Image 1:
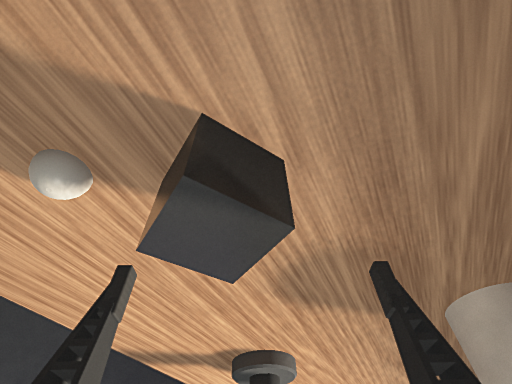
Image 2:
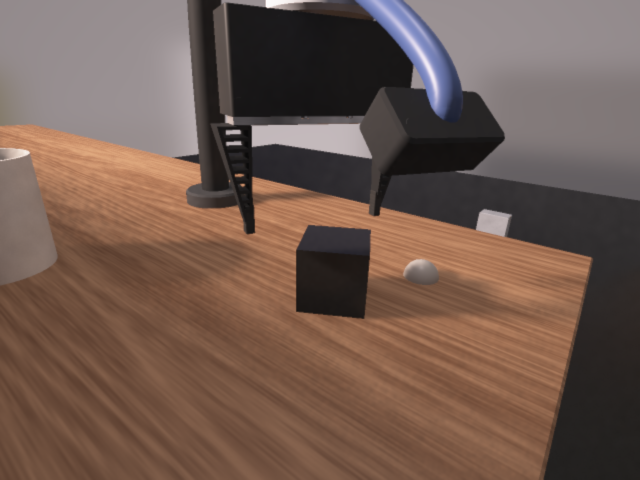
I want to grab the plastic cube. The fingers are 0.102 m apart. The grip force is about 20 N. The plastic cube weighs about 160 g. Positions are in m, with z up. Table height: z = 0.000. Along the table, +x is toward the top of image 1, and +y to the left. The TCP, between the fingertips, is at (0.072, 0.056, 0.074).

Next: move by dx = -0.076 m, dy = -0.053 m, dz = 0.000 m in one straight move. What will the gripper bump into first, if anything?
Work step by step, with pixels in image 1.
Path of the gripper's tip: (253, 268) to (340, 339)
Height above the table: 0.074 m to 0.074 m
Nothing is in the way.
Answer: Nothing
